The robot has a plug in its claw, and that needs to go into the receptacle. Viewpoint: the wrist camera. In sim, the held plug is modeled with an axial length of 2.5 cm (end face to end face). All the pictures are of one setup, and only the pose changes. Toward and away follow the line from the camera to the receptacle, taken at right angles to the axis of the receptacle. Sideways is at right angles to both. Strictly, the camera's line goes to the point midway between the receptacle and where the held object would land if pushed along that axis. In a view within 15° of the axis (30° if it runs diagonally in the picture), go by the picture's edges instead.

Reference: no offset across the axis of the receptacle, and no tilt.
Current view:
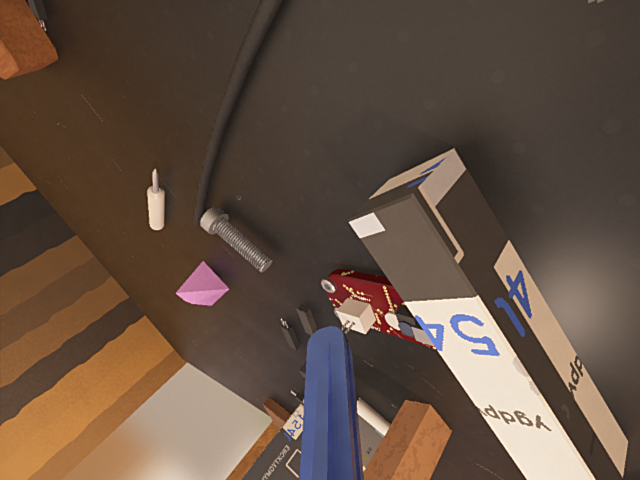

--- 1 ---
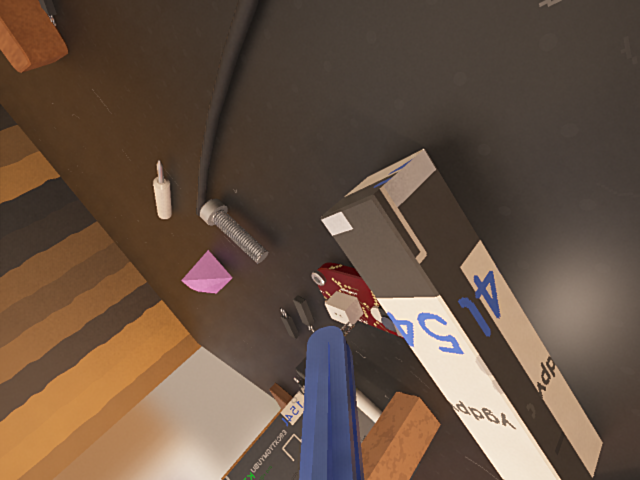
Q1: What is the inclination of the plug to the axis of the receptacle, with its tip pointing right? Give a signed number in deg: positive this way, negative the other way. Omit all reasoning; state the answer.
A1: 2
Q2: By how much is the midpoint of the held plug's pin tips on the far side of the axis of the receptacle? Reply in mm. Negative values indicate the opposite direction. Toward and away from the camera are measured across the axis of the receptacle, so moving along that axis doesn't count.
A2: -3.3
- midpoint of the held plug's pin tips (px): [351, 323]
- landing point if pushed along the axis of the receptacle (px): [352, 323]
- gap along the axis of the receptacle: 0.3 mm

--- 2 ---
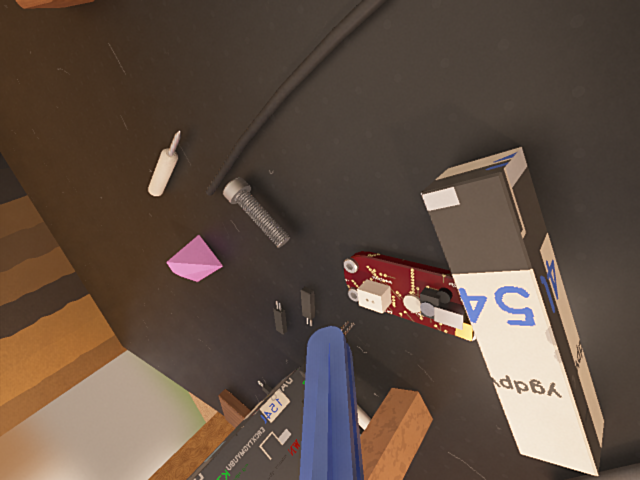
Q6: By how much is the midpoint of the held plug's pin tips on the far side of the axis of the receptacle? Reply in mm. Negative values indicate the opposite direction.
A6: 0.0
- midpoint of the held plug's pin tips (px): [350, 322]
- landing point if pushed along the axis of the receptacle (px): [369, 301]
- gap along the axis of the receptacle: 13.8 mm

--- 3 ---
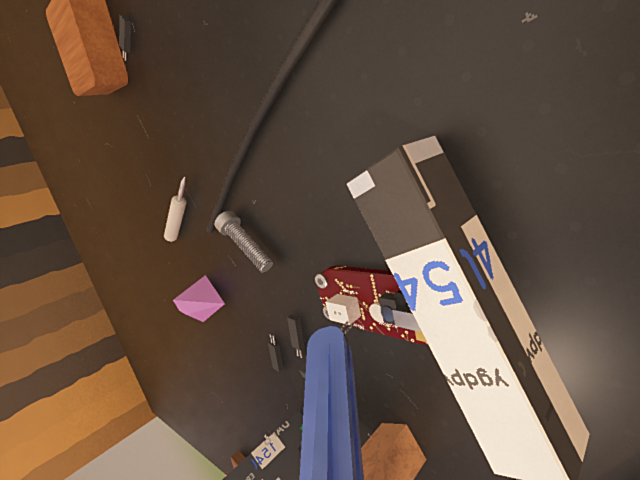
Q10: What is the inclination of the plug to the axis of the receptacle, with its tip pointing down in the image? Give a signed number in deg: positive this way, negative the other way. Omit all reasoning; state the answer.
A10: -12
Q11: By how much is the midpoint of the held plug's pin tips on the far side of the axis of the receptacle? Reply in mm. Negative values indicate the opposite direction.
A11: -7.7
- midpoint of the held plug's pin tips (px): [350, 322]
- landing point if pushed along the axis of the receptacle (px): [356, 318]
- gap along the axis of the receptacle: 3.4 mm

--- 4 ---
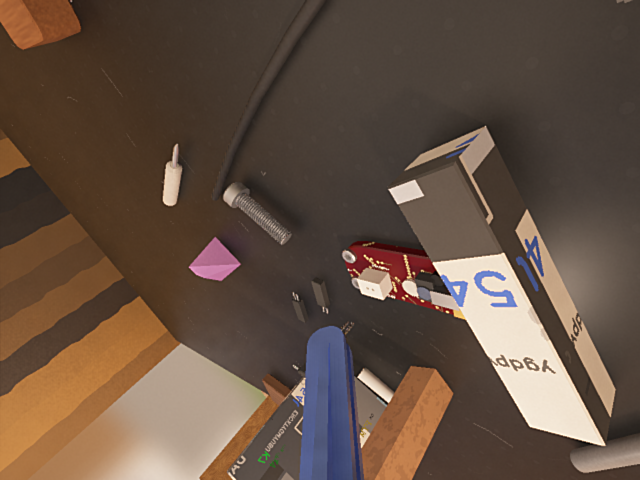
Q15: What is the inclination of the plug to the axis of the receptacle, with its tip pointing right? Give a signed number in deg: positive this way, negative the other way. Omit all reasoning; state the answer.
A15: 0
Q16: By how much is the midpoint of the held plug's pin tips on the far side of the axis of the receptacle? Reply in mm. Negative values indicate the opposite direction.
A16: -1.7
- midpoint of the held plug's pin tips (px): [350, 322]
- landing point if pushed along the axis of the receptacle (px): [375, 290]
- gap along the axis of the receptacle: 17.8 mm

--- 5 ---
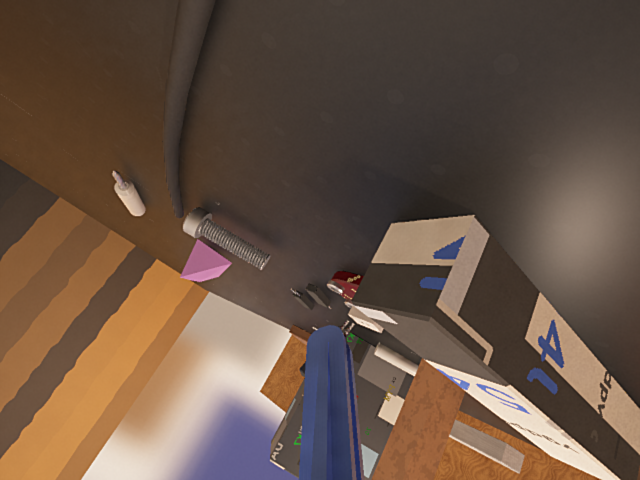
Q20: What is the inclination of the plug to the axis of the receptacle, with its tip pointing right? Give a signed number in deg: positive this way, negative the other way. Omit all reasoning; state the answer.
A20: 10
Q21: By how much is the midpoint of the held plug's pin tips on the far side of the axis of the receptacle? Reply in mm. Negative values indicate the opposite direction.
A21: 3.0
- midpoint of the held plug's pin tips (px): [350, 322]
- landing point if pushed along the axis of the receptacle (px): [352, 318]
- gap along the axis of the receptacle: 1.6 mm

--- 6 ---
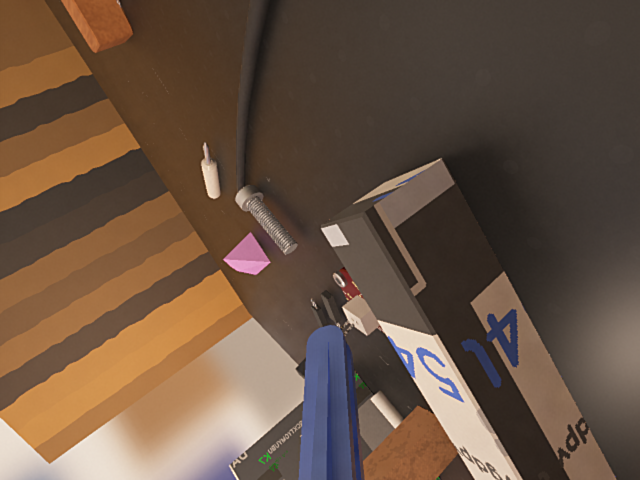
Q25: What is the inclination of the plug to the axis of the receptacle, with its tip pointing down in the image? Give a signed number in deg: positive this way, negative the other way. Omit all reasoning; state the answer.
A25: -8
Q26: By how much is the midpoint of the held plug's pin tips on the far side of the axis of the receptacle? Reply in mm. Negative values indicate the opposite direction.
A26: 3.4
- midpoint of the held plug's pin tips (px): [351, 322]
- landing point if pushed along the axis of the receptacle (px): [352, 321]
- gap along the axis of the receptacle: 0.4 mm

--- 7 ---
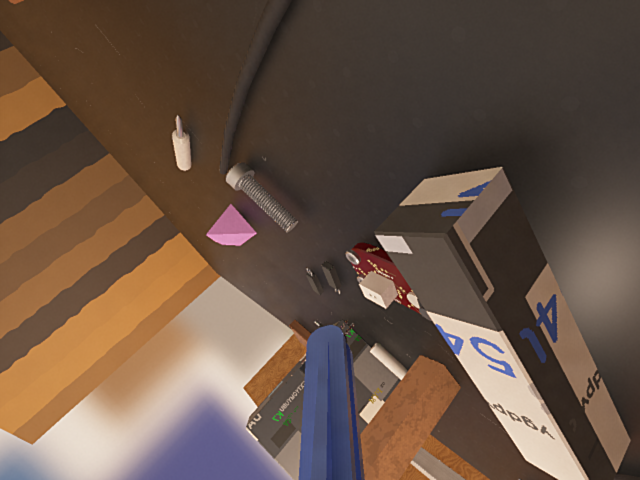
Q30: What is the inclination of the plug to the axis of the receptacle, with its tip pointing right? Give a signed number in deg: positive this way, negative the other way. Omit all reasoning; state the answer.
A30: -2
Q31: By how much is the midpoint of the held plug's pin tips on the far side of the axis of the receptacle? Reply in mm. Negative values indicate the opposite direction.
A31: 1.9
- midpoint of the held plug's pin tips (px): [350, 322]
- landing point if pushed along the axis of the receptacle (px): [372, 297]
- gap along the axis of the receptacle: 12.7 mm
